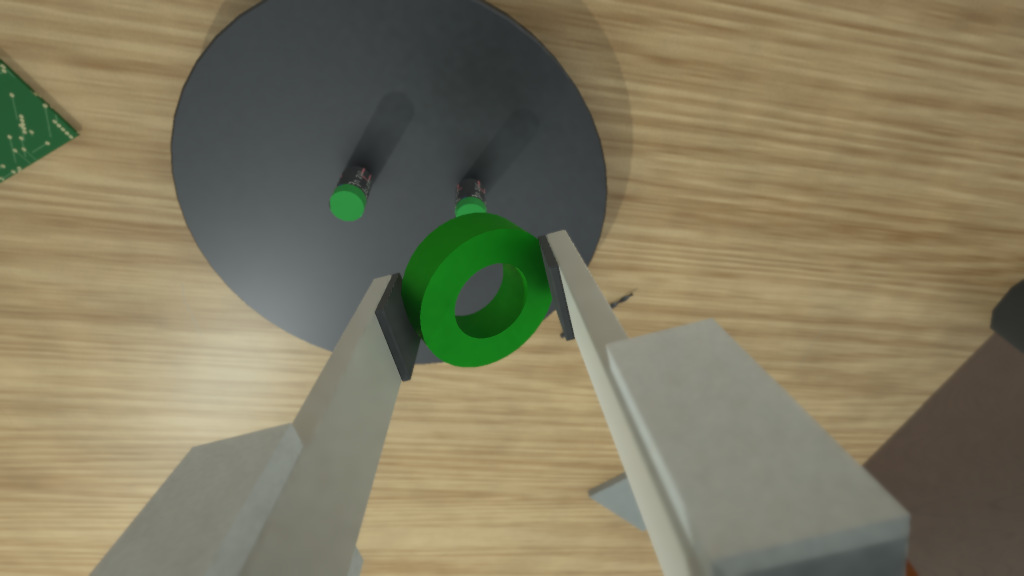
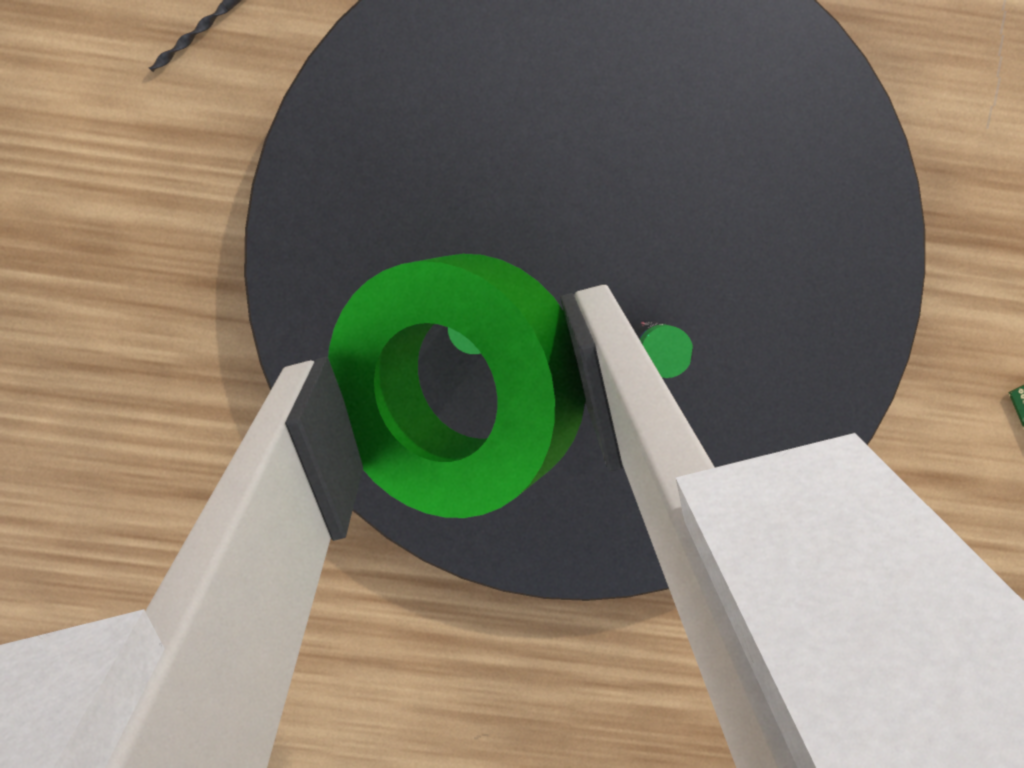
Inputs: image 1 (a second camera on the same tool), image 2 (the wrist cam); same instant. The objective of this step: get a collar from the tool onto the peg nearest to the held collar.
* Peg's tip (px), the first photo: [471, 218]
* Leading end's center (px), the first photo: [469, 281]
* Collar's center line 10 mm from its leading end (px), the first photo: [484, 294]
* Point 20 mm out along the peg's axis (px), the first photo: [472, 244]
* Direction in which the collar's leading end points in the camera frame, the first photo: [-0.53, -0.43, 0.73]
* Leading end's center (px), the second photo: [473, 375]
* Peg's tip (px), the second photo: [474, 328]
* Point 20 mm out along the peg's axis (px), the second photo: [471, 333]
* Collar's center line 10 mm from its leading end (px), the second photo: [447, 387]
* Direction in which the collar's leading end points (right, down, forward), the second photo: [0.43, -0.23, 0.87]
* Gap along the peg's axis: 51.6 mm
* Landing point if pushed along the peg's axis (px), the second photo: [479, 351]
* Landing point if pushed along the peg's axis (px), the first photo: [467, 205]
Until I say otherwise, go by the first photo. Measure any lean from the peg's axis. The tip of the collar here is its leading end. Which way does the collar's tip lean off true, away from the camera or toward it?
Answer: Away
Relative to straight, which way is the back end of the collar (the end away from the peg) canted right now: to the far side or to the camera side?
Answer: Camera side
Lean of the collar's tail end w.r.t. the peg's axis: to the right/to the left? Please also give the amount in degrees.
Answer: Right, 27 degrees
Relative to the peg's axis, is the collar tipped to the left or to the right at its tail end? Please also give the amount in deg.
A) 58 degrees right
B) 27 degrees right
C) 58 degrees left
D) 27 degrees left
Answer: B
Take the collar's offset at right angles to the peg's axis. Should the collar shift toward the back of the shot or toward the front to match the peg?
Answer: Toward the back
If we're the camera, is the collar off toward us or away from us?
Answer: toward us
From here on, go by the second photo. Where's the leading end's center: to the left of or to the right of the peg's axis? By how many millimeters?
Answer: Right, 1.2 mm
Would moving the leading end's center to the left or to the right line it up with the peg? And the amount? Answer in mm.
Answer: Left, 1.2 mm
